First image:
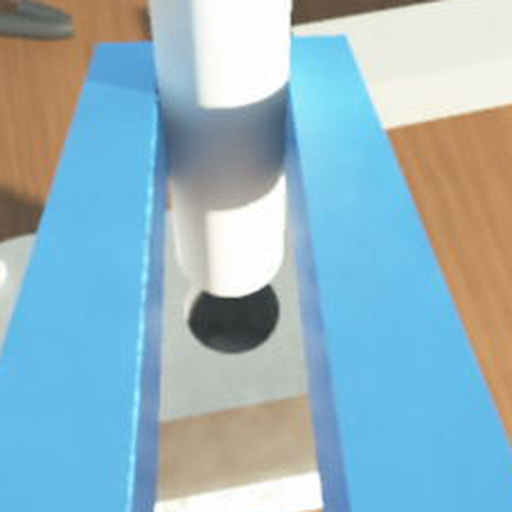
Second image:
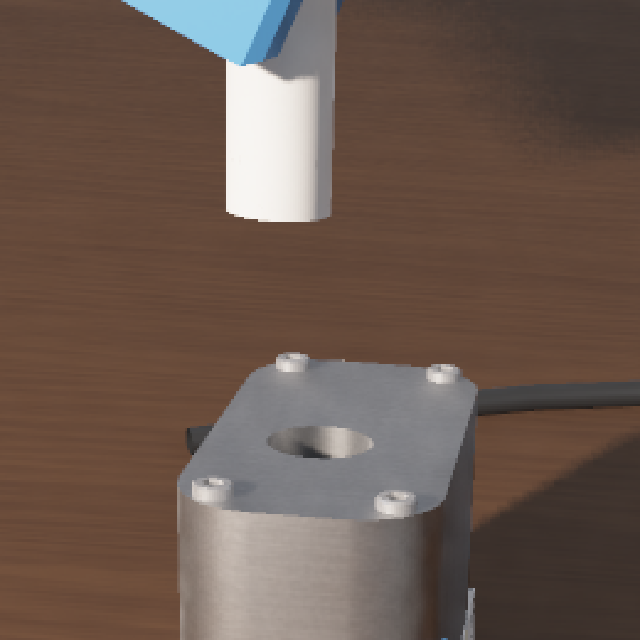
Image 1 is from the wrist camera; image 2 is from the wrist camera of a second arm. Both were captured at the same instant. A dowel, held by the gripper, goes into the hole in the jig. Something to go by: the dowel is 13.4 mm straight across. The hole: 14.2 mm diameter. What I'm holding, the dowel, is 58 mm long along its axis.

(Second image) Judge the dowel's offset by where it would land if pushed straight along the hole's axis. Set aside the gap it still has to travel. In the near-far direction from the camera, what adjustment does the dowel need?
Move it nearer the camera.
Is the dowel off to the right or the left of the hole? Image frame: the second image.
It's off to the left.
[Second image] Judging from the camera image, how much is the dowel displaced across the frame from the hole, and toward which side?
5.6 mm toward the left
